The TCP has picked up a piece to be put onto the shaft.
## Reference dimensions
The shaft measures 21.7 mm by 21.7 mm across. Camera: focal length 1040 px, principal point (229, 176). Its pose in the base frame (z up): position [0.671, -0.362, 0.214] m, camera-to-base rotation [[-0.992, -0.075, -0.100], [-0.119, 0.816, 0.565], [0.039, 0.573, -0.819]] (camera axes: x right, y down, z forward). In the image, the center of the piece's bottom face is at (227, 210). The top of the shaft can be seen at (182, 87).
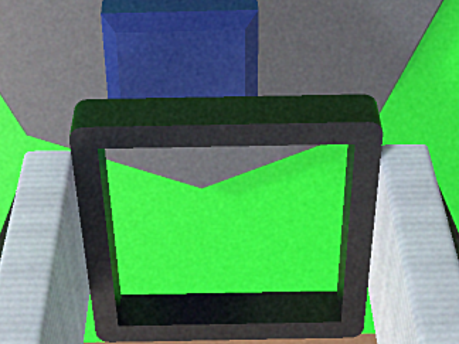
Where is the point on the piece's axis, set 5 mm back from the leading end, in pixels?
(228, 234)
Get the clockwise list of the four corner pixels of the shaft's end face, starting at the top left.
(115, 32), (244, 29), (244, 138), (124, 141)
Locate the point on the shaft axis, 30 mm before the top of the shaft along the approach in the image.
(182, 214)
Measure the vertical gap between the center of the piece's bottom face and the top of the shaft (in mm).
12.7 mm
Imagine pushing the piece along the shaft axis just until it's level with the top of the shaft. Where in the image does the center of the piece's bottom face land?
(224, 159)
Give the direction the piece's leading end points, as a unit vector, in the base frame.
[-0.02, -0.07, -1.00]
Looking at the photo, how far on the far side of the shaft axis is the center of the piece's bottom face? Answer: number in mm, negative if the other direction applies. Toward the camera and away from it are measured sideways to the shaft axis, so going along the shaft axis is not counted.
12.7
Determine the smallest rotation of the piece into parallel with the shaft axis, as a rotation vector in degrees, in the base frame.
[4, -1, 0]
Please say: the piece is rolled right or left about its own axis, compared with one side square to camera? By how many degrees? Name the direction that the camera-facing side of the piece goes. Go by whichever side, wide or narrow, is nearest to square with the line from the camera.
0°
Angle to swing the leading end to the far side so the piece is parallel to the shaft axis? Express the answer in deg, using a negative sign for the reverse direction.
4
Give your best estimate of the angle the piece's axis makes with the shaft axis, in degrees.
4°
